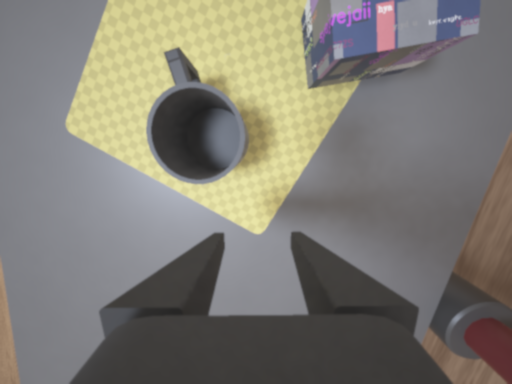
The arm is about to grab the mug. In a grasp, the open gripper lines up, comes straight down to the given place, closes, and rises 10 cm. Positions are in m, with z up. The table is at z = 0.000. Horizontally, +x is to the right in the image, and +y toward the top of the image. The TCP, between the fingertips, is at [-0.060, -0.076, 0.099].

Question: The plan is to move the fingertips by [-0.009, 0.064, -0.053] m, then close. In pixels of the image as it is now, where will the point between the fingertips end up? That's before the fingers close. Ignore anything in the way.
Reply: [246, 145]

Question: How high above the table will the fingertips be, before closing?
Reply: 0.046 m

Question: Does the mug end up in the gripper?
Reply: Yes
